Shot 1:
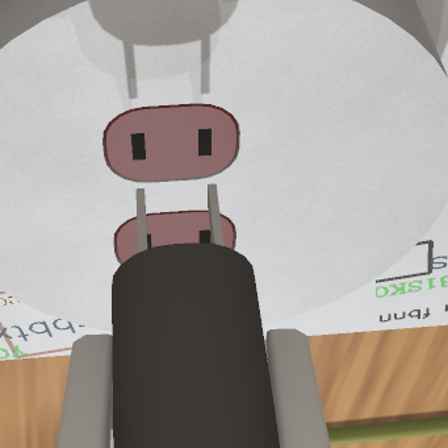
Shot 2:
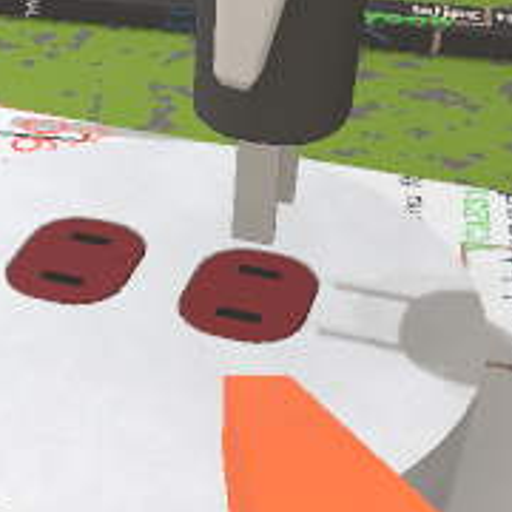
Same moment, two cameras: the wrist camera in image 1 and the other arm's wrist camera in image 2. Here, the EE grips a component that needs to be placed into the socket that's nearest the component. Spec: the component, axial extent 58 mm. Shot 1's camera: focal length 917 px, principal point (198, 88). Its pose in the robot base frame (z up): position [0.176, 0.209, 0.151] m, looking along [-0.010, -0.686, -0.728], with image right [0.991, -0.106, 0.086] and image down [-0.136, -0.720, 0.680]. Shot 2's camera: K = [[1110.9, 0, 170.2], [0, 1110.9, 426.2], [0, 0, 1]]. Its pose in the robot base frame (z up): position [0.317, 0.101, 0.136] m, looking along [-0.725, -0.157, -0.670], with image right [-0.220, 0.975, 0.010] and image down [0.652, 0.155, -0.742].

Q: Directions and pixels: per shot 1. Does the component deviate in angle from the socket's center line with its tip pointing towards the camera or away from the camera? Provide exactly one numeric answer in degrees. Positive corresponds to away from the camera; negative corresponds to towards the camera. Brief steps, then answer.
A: If it were straight, the component would be seen about 50° from end-on
It's seen about 49° from end-on
Its rear end leans 50 - 49 = 1° towards the camera, so its tip points away from the camera
=> 1

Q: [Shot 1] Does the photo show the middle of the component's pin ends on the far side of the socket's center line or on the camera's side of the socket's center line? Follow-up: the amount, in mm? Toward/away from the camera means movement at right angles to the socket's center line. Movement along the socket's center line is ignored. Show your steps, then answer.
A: Shot 1: tip at (176, 196), socket at (171, 144)
Shot 2: tip at (263, 219), socket at (249, 292)
Let g be the gap along the axis, d the offset away from shot 1's camera, and s the offset to the right in shot 1
s ≈ 0.0 mm
In shot 1 it looks 9.3 mm out along the axis: 0.73 g + 0.69 d = 9.3
In shot 2 it looks 1.3 mm across the axis (right is positive): -0.98 d - 0.19 s = 1.3
Solving: g = 14.0 mm, d = -1.3 mm
=> camera's side, 1.3 mm
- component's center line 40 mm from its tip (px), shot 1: (193, 404)
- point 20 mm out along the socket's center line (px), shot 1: (179, 227)
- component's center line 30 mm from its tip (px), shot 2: (279, 29)
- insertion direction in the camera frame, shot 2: [-0.01, 0.74, 0.67]
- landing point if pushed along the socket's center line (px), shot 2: (257, 294)
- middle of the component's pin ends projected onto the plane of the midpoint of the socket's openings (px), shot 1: (171, 139)
